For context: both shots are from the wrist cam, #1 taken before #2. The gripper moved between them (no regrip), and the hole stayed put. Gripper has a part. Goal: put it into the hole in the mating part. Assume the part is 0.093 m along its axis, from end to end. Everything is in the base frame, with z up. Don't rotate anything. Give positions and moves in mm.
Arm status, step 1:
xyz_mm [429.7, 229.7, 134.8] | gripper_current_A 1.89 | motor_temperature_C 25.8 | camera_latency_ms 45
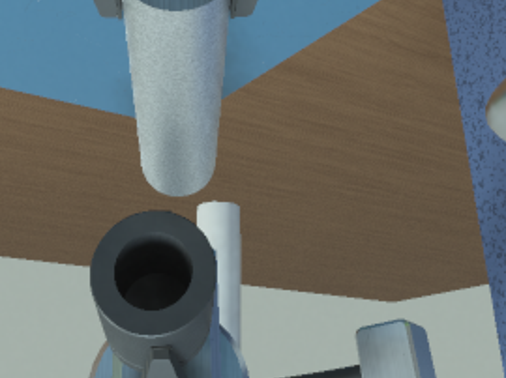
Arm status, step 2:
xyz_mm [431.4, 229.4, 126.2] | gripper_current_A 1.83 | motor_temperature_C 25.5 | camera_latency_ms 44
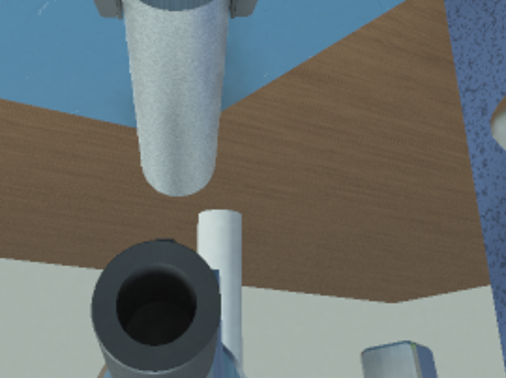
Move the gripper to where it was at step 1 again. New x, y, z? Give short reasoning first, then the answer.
Now at [431.4, 229.4, 126.2]
Move by [-1.7, 0.3, 8.6]
x: 431.4 - 1.7 = 429.7
y: 229.4 + 0.3 = 229.7
z: 126.2 + 8.6 = 134.8
Final answer: [429.7, 229.7, 134.8]
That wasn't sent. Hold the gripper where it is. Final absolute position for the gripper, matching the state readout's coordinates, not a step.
[431.4, 229.4, 126.2]
